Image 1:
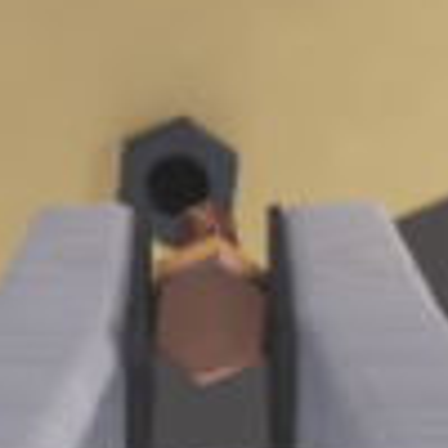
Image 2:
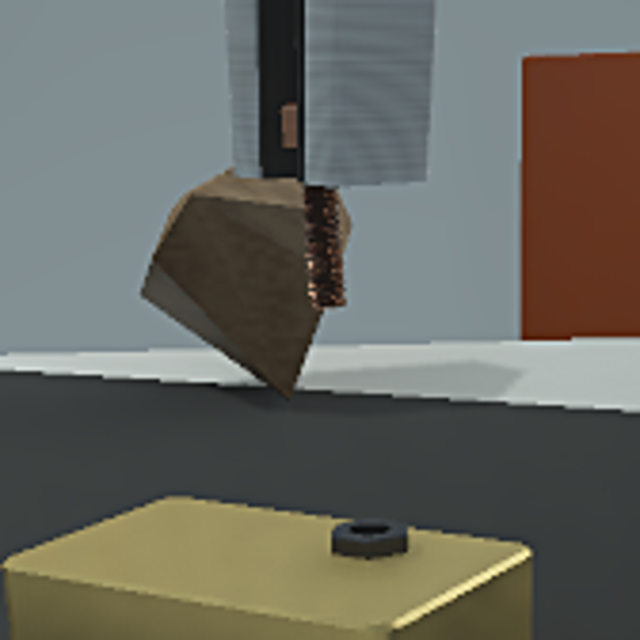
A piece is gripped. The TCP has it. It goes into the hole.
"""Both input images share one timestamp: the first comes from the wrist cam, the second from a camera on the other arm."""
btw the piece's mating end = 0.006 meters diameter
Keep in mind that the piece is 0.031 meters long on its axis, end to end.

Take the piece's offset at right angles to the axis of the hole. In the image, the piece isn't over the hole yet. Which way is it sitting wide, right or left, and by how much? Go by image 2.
Left, 5.5 mm

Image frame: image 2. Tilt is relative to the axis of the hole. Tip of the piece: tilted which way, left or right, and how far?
3° to the right

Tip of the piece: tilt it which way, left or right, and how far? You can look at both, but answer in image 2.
3° to the left

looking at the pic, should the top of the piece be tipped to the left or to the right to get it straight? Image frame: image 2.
right
